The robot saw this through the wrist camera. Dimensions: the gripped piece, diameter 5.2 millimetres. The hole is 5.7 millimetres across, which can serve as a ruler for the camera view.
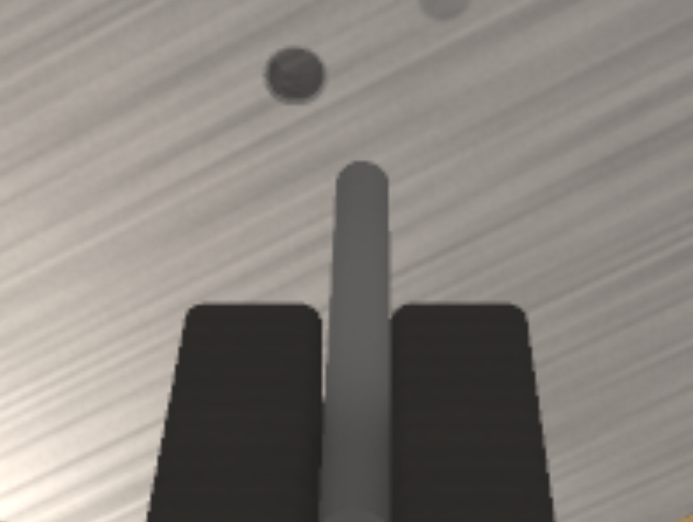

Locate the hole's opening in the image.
x=295, y=76
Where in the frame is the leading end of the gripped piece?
x=362, y=185
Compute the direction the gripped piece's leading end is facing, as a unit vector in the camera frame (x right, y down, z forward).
[0.00, -0.44, 0.90]
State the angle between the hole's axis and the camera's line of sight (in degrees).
23
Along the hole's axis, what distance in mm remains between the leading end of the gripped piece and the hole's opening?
13.4 mm
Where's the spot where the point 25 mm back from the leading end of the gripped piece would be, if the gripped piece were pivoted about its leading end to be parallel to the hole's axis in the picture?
x=359, y=313
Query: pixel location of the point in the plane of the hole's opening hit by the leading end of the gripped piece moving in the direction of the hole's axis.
x=363, y=128
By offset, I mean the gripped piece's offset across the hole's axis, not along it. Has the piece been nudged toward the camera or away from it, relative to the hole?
Away from it
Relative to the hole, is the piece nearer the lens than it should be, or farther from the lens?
Farther
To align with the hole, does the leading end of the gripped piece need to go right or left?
left
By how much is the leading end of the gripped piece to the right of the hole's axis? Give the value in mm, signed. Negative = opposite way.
7.3
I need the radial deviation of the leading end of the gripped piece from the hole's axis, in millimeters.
9.0
